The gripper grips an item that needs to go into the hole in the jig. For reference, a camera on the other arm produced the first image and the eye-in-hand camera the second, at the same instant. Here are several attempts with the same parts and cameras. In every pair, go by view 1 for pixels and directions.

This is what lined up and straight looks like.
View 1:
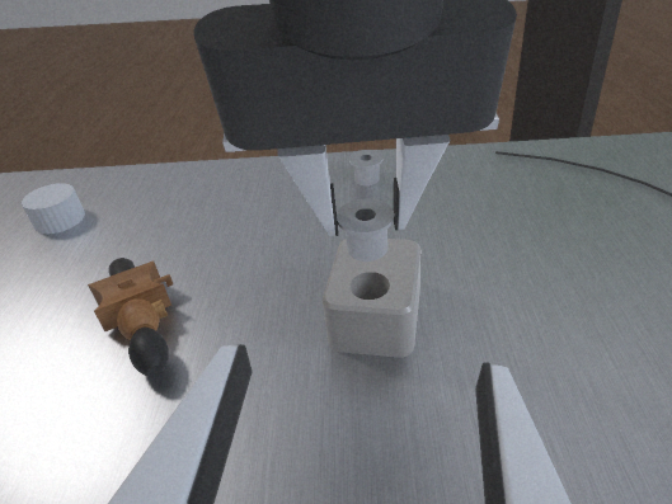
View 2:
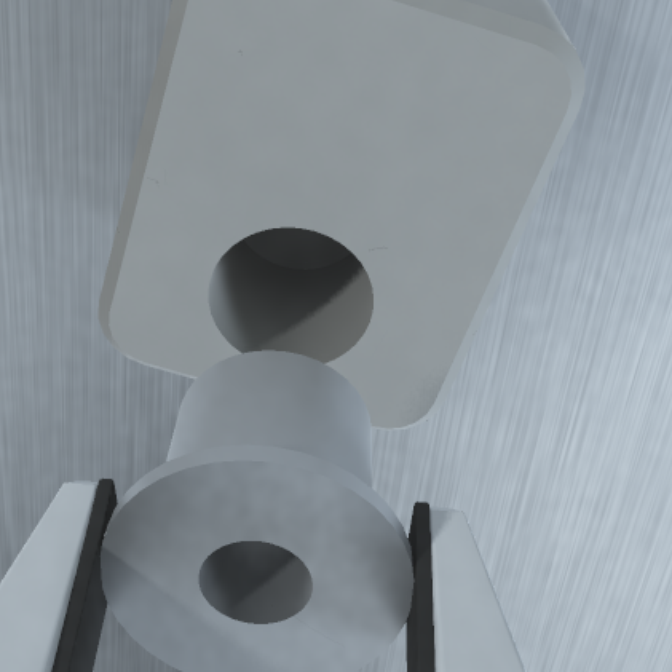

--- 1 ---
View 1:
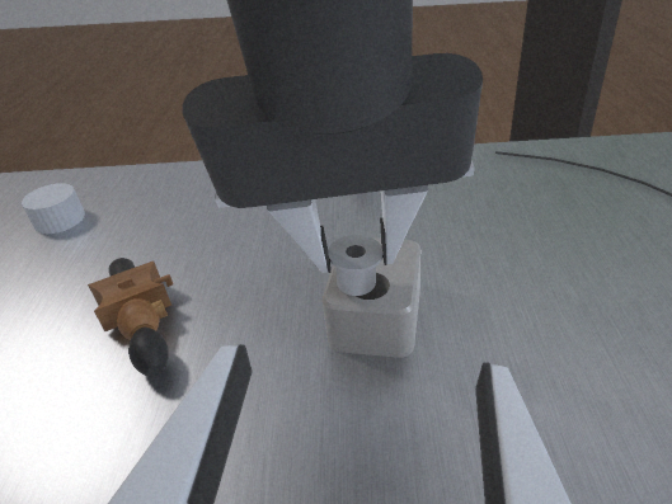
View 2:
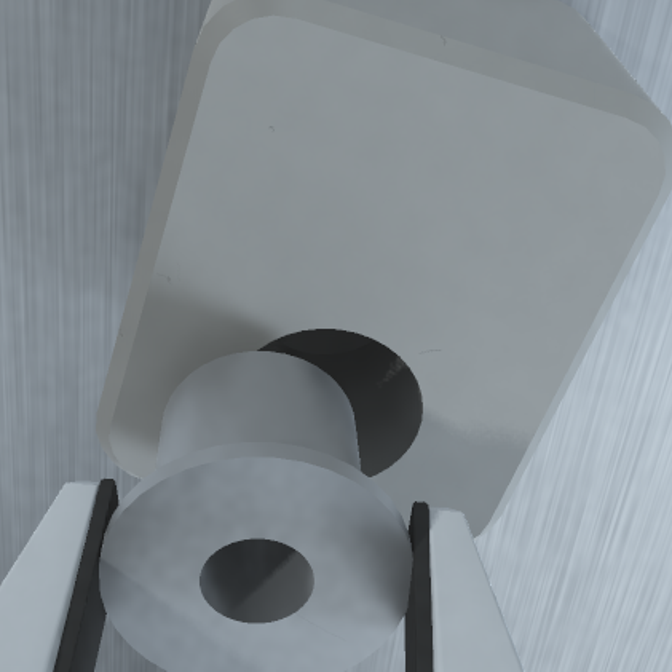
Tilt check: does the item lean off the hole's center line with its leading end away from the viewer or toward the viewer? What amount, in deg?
1° toward
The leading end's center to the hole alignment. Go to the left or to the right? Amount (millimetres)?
7.2 mm right
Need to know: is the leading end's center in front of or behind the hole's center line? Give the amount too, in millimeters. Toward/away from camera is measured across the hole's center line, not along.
0.6 mm in front
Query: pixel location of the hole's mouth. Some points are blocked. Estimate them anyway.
[369, 285]

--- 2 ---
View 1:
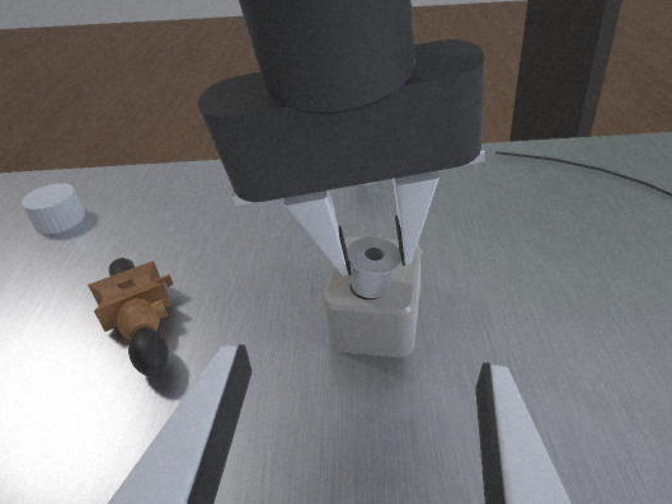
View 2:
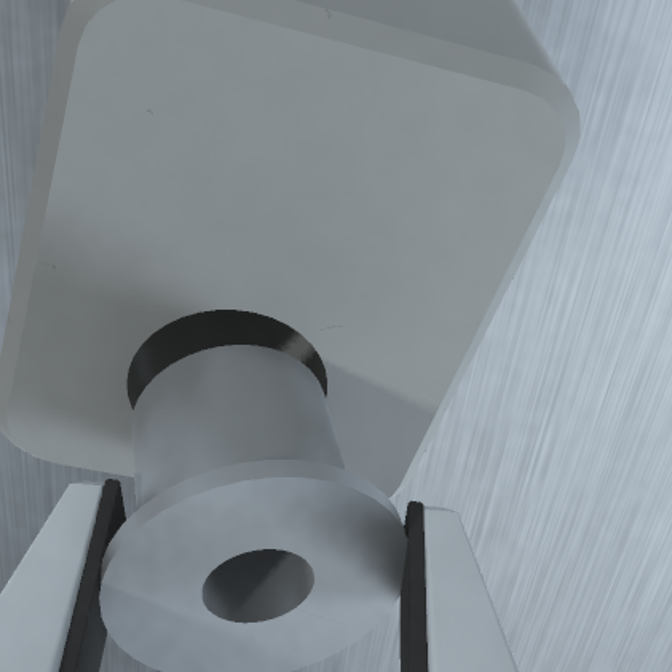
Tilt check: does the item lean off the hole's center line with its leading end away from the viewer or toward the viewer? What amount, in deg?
0°
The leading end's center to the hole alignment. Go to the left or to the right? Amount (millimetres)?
0.4 mm left
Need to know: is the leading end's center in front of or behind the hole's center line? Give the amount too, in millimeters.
2.0 mm in front
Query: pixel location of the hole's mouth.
[369, 285]

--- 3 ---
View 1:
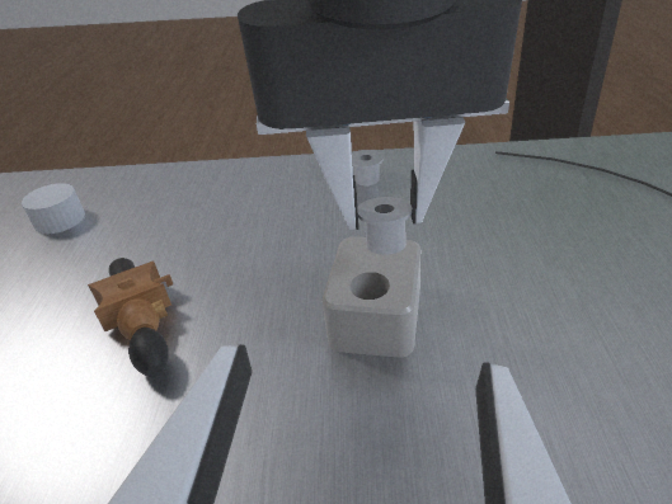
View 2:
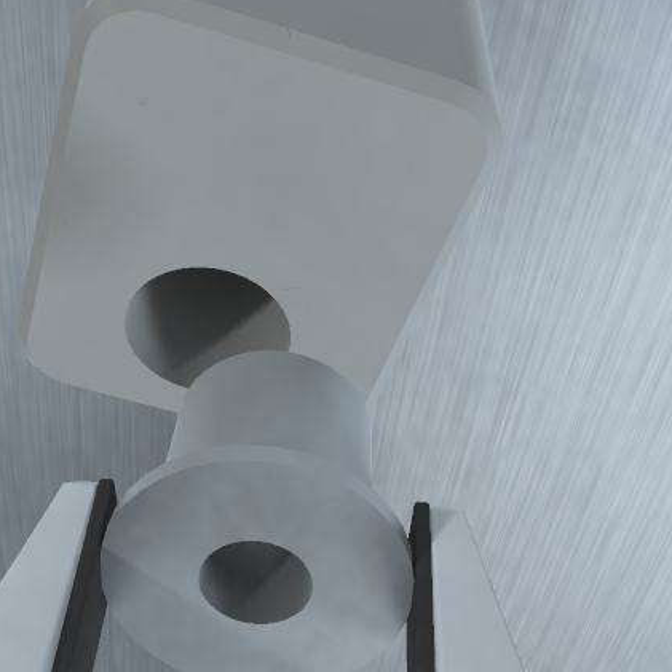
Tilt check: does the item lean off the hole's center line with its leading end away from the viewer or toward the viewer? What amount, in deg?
8° toward
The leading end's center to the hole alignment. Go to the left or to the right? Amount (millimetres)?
9.9 mm left
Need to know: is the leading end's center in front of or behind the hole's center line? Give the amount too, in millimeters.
7.8 mm behind
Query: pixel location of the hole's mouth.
[369, 285]

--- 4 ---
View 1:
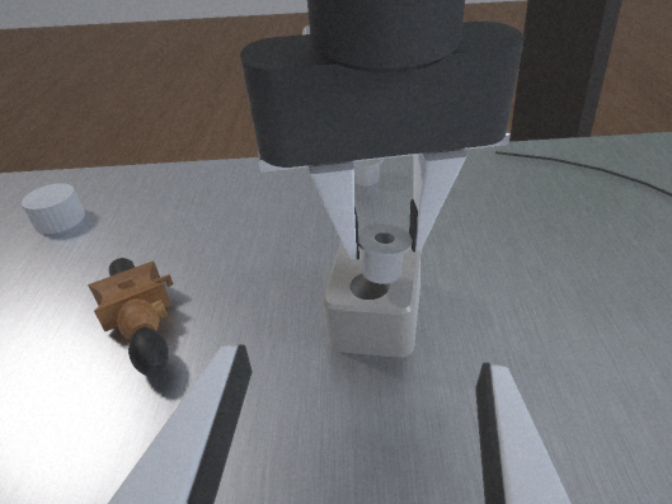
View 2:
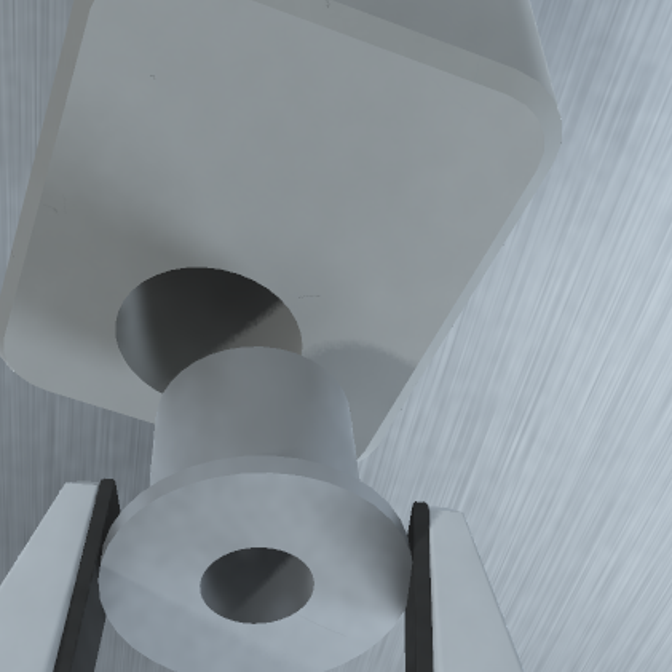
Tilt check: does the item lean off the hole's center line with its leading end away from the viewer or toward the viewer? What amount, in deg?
5° toward
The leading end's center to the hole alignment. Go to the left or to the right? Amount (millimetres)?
6.6 mm left
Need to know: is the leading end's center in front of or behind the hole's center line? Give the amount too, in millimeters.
0.8 mm in front
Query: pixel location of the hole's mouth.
[369, 285]
